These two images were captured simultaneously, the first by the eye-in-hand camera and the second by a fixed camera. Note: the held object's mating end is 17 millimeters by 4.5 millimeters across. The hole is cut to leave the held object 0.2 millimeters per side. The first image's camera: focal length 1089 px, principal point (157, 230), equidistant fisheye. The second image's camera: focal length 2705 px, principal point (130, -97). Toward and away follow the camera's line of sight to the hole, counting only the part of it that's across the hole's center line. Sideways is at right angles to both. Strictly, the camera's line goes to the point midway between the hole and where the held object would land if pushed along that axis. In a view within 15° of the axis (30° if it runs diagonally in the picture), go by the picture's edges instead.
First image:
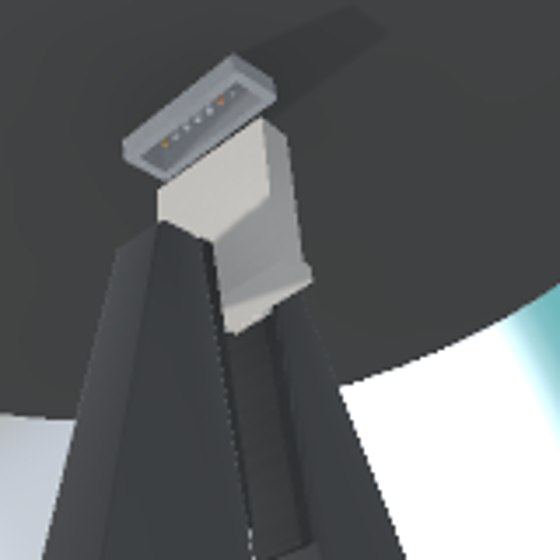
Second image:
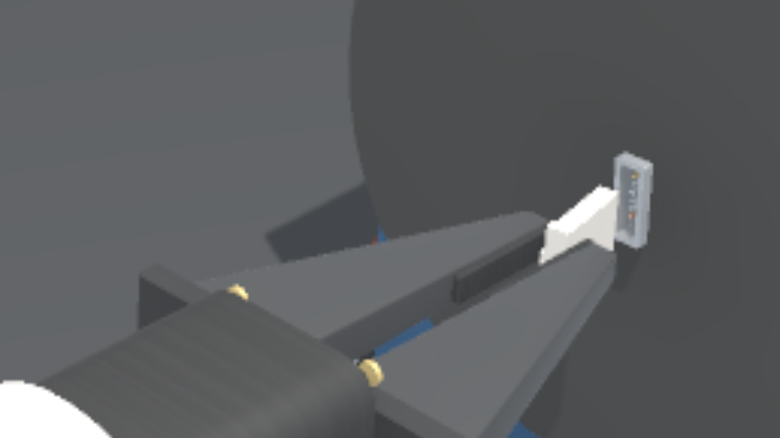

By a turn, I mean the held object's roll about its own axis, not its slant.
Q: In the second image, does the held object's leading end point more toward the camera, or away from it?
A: away

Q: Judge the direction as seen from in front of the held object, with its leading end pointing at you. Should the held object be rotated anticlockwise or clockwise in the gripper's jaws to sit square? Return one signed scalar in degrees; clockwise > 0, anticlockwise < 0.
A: 0

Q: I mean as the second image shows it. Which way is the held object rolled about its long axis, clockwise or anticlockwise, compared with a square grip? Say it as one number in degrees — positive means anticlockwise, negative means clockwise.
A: 0
